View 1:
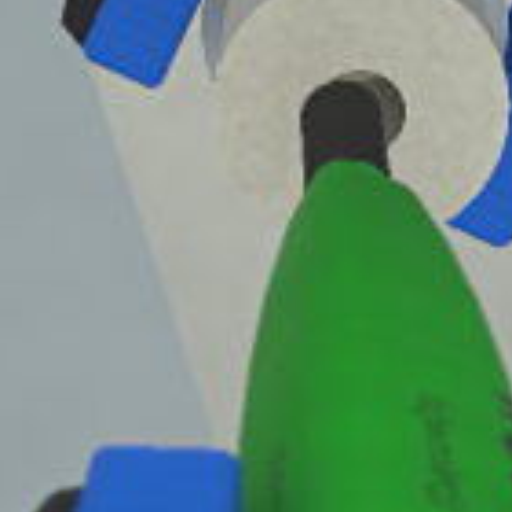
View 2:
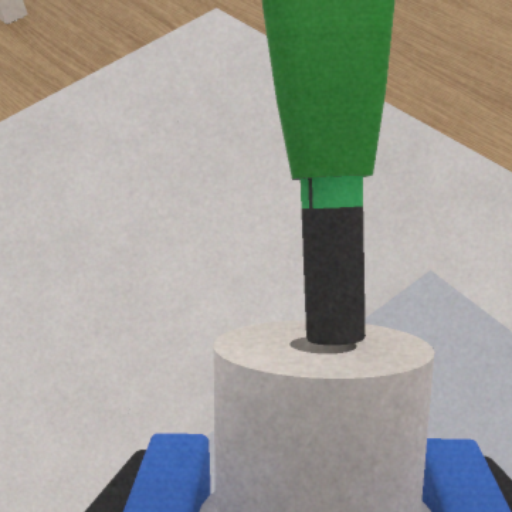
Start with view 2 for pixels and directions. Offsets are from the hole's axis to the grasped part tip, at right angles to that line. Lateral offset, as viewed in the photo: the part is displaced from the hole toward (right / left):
Right
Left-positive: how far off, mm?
-1 mm
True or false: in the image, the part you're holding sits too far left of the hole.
False
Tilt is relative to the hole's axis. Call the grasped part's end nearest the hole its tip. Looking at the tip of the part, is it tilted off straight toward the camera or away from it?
Toward
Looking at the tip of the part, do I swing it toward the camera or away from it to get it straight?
Away
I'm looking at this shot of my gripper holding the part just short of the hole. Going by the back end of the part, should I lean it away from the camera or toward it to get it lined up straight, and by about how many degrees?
Toward the camera, 3°
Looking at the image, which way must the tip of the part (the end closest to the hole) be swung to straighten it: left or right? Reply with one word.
left
